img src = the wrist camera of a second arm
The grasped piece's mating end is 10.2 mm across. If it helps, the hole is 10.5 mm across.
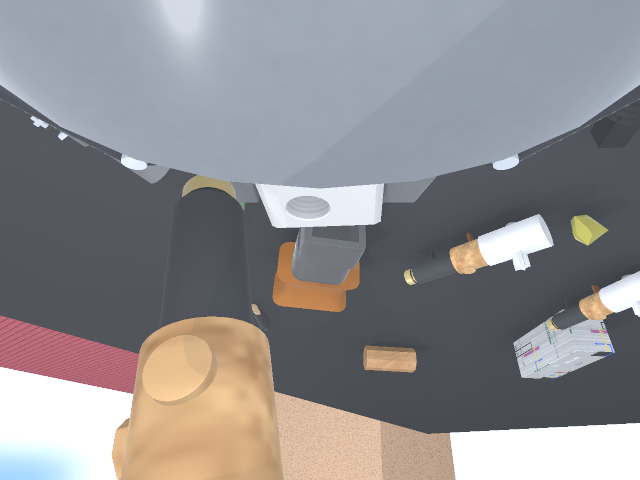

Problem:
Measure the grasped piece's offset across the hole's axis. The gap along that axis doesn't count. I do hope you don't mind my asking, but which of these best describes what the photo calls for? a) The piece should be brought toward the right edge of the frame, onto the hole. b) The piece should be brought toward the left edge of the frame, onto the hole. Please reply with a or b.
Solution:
a
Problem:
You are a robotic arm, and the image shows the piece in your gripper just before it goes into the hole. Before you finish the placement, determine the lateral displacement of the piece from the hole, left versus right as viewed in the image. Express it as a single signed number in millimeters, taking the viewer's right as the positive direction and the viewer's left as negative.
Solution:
-21.3 mm
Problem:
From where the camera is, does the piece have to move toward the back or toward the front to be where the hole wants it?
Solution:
back
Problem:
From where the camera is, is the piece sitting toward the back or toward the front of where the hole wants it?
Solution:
front
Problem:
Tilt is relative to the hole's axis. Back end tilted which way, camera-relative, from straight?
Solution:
Toward the camera.
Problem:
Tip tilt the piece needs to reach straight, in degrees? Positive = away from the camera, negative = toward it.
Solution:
-19.2°
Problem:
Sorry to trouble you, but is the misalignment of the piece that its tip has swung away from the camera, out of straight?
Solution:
Yes
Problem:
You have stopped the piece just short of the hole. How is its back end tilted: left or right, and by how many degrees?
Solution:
Right, 8.2°
